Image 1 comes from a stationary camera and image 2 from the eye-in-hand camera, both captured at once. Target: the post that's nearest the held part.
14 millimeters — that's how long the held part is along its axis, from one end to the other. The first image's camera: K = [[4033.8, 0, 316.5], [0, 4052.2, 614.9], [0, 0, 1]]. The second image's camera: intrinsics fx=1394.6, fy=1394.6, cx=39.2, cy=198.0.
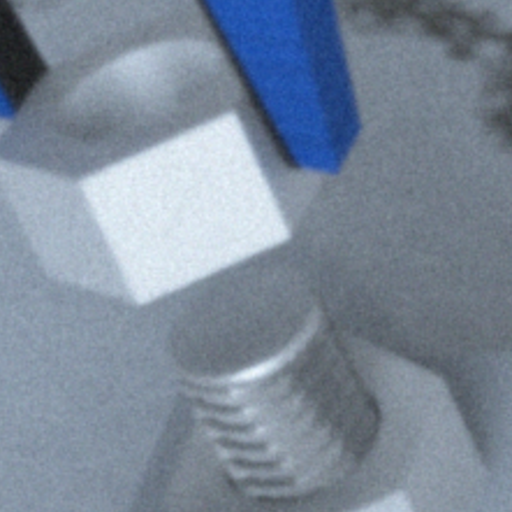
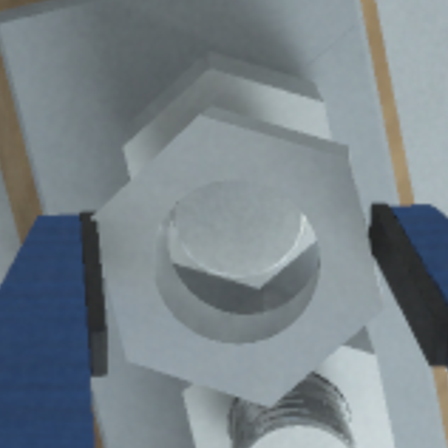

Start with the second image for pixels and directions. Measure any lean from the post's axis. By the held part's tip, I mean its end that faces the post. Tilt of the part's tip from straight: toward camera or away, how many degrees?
Away, 9°
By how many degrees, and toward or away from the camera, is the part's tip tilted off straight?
9 degrees, away from the camera.
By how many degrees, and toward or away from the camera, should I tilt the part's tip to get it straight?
9 degrees, toward the camera.
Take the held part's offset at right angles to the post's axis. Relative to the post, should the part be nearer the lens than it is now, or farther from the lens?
Farther
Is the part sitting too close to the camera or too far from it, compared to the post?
Too close
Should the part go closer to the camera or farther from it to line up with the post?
Farther
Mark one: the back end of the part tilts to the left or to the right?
left
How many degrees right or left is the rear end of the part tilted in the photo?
5° left.
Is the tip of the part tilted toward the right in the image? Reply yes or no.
yes
